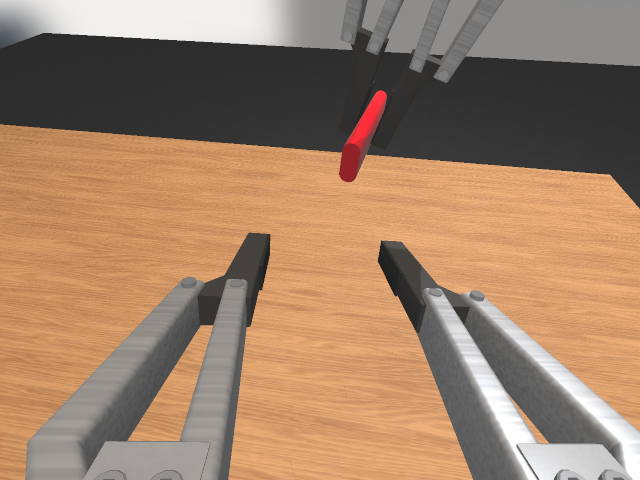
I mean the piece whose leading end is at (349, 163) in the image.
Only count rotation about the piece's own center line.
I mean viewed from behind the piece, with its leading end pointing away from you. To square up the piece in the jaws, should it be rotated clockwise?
No
